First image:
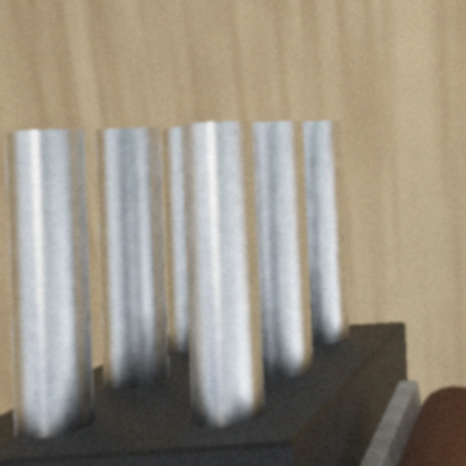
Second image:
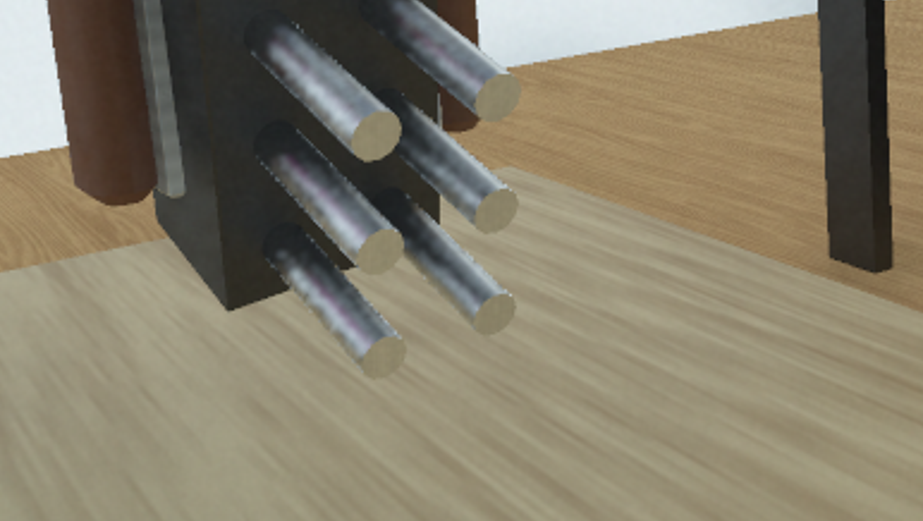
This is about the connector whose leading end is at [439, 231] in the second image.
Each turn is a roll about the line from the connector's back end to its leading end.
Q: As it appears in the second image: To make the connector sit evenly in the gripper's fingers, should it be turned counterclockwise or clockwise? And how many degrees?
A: Clockwise, 6°
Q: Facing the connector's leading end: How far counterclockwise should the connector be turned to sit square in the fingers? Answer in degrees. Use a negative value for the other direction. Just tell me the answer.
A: -6
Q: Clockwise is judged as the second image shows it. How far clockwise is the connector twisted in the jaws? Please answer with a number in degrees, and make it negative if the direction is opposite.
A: -6
